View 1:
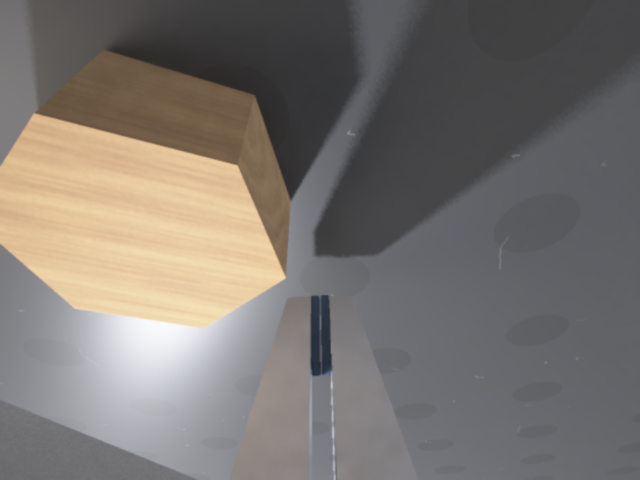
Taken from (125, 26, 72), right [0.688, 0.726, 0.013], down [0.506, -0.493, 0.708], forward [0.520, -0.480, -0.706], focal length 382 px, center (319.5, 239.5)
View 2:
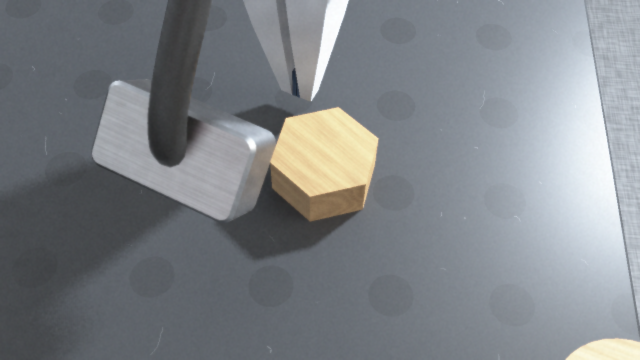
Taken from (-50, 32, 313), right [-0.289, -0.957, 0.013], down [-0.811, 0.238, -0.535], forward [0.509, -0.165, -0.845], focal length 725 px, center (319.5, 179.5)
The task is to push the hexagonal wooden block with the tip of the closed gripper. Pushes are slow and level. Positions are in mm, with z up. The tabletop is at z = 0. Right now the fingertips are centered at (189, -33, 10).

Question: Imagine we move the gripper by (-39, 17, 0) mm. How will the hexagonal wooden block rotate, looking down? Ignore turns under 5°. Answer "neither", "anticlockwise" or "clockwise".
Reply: anticlockwise
